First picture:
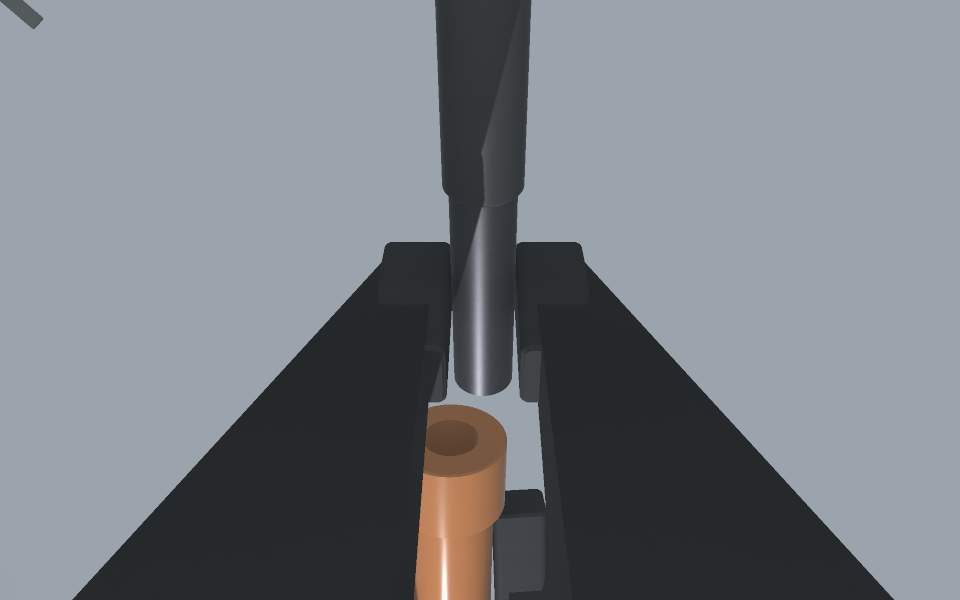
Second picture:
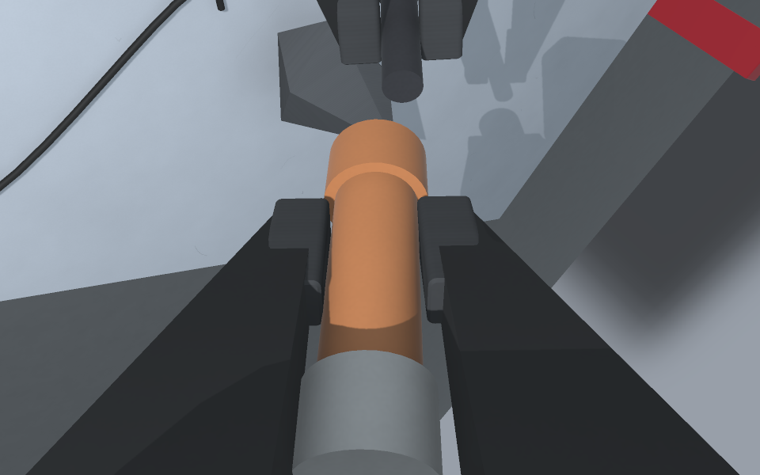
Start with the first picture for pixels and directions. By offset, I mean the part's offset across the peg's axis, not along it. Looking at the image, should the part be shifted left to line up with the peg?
No

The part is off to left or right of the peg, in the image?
Left

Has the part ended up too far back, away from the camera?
Yes

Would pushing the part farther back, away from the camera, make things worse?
Yes

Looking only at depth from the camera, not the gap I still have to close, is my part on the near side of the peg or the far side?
It's on the far side.

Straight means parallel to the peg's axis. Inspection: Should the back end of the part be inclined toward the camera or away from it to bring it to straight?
The back end should be inclined 10° away from the camera.

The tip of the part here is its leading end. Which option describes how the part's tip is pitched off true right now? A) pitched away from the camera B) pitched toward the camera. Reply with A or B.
A
